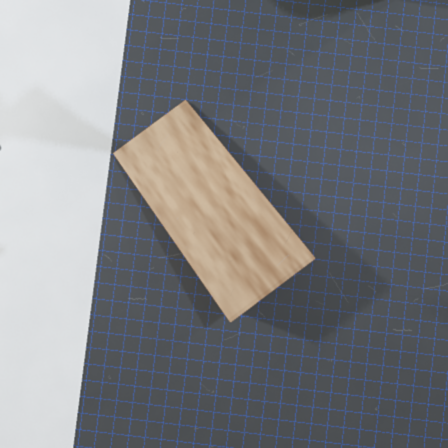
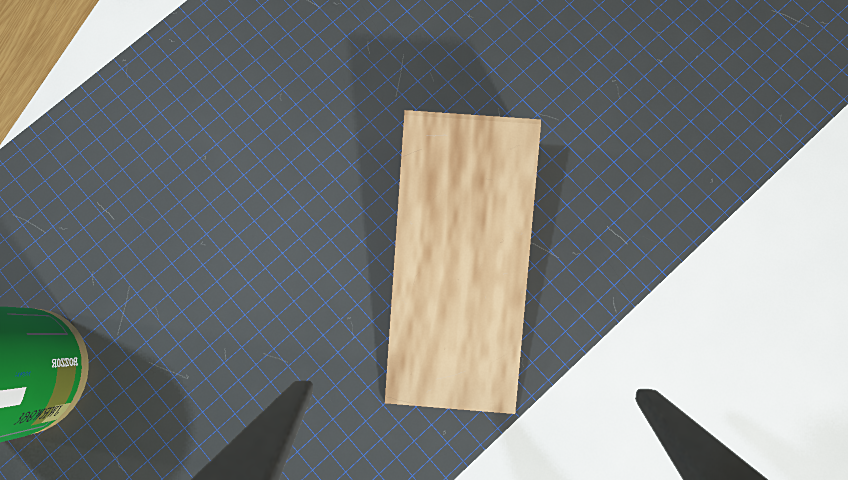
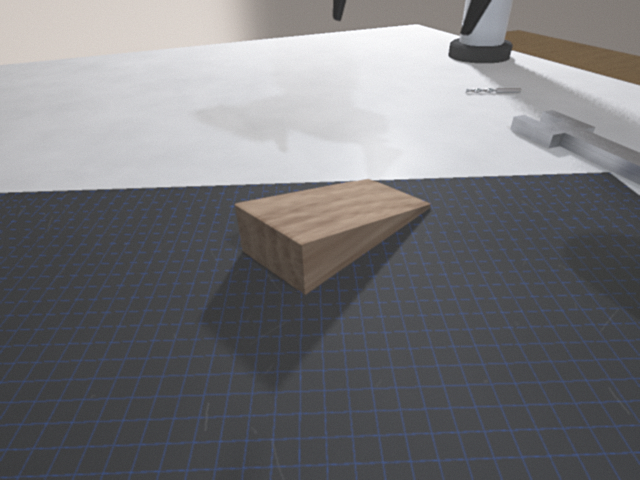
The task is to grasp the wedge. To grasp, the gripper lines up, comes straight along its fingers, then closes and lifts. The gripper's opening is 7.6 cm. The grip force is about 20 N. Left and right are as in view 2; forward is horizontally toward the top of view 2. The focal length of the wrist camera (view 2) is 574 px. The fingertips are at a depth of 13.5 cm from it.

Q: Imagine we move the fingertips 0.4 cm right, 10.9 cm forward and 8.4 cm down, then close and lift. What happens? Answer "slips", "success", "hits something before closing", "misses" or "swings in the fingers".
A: misses

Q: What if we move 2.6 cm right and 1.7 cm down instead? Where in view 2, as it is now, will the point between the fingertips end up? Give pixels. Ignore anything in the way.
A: [568, 385]

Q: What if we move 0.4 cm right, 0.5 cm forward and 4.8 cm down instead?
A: [474, 359]

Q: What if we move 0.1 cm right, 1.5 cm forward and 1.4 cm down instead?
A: [474, 327]
